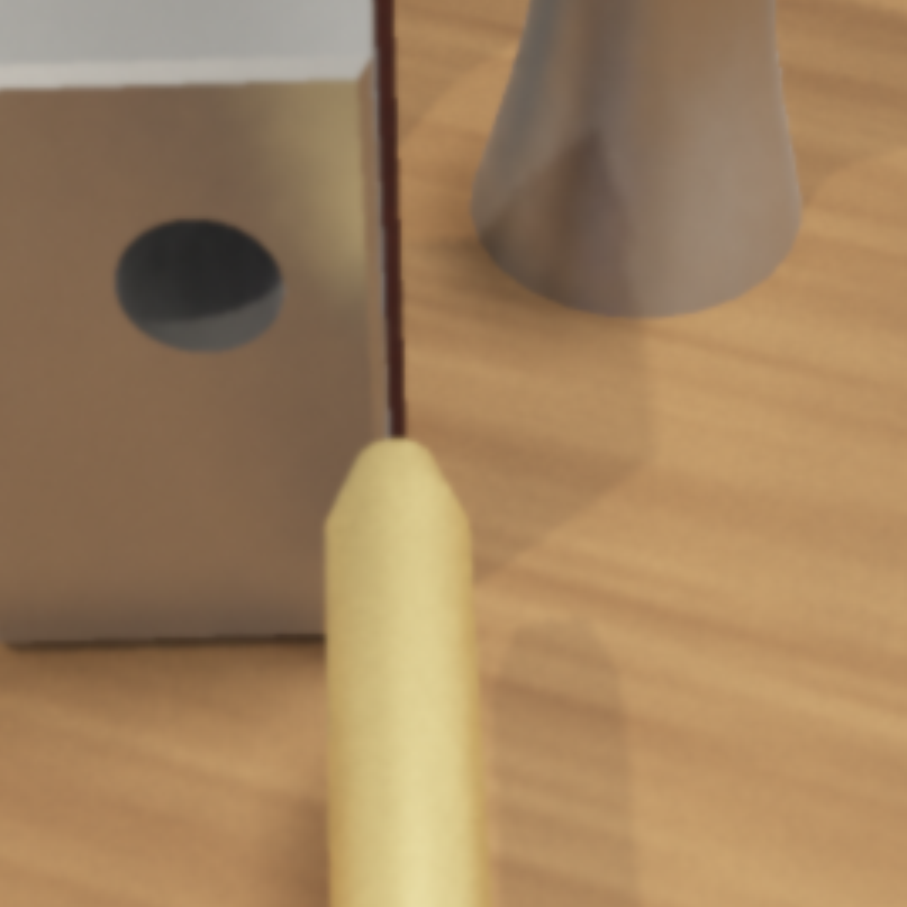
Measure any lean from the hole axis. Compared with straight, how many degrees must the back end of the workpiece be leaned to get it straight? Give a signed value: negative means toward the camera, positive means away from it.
-1.5°
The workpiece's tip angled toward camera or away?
toward
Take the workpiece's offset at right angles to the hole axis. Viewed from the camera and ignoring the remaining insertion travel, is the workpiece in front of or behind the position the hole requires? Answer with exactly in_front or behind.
behind
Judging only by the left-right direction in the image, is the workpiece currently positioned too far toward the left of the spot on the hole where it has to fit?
No
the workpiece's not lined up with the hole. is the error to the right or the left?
to the right
